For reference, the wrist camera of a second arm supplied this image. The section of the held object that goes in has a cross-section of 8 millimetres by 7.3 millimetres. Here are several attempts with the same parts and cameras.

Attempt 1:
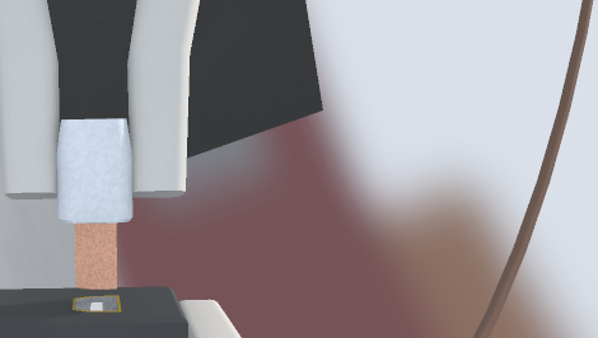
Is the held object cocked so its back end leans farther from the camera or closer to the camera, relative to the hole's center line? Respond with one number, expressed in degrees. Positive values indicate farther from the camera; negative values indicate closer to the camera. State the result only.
0

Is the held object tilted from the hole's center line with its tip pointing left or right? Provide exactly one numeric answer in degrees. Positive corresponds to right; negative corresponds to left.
0
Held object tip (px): (96, 284)

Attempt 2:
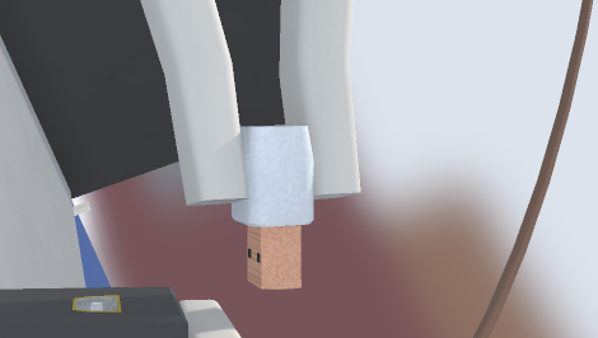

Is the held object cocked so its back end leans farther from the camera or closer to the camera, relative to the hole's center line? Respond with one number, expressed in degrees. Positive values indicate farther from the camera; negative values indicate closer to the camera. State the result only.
0

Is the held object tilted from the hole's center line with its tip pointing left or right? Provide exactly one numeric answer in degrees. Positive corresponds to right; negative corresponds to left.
0
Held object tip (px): (272, 284)

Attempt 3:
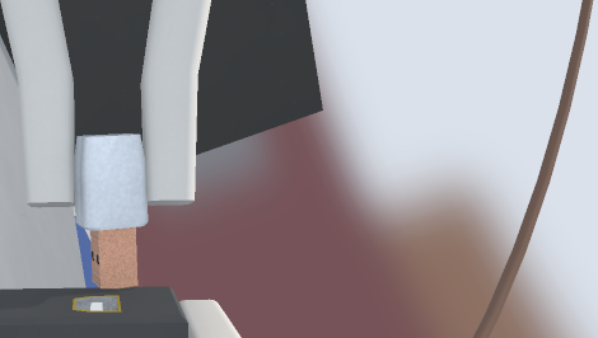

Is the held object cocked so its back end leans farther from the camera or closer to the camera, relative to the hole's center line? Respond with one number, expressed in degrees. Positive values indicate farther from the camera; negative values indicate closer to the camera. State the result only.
0

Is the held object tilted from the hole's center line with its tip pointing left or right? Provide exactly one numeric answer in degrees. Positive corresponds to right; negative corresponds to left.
1
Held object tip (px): (113, 283)

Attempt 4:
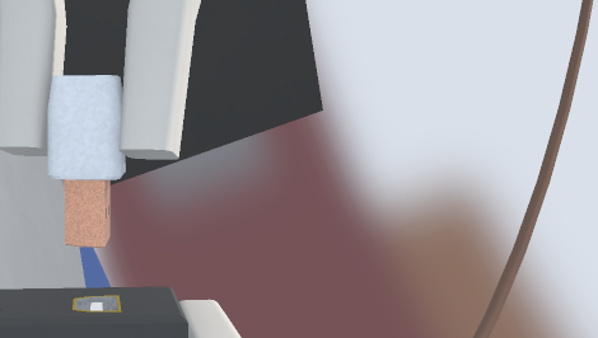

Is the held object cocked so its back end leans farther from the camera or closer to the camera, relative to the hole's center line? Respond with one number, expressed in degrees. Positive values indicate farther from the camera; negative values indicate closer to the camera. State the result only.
-1

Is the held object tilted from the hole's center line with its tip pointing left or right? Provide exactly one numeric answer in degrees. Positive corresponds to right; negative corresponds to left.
-1
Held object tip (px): (87, 242)

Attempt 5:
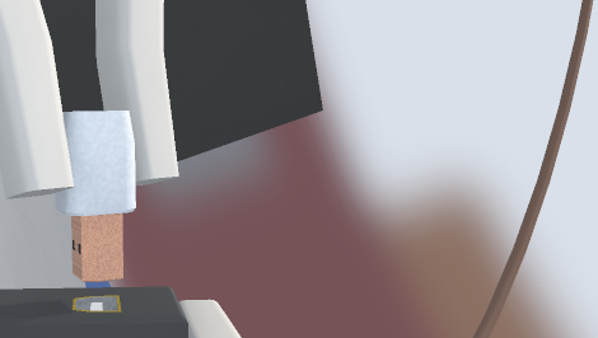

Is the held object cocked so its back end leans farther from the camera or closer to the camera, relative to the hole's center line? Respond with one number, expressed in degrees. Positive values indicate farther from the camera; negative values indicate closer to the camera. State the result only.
0

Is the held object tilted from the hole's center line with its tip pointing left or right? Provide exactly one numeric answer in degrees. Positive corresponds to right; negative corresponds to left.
0
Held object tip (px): (96, 276)

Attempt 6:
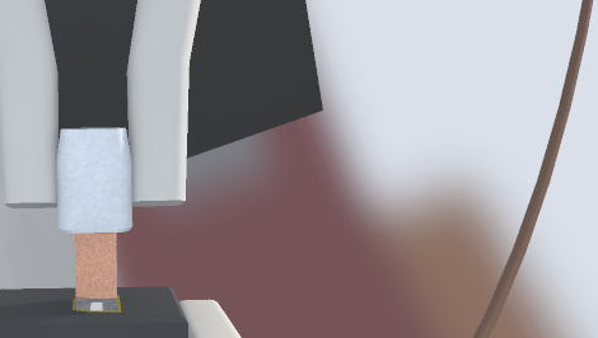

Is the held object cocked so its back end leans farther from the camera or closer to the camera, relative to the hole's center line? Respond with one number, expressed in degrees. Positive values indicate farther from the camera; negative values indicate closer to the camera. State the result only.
0

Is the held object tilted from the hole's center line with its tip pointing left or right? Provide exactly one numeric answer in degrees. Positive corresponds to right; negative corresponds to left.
0
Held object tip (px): (96, 293)

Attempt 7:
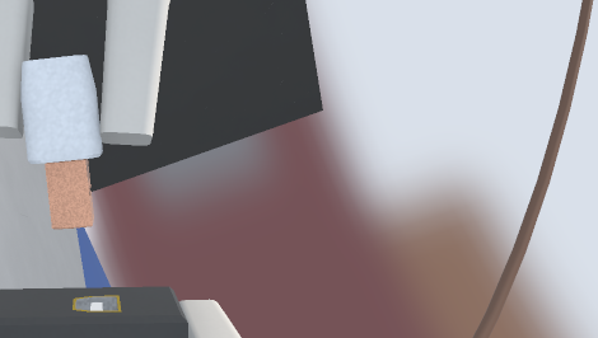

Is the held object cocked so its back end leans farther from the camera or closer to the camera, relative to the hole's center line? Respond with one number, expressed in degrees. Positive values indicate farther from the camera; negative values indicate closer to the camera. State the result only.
0

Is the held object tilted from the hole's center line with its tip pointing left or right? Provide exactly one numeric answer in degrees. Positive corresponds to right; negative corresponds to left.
5
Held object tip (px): (73, 224)

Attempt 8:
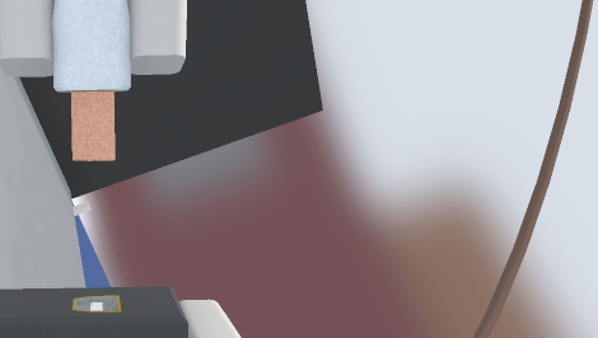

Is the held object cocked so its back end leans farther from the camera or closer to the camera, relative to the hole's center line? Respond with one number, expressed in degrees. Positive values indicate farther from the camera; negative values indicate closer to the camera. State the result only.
0

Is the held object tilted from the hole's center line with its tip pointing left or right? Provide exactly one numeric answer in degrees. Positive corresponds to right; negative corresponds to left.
0
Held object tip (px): (93, 159)
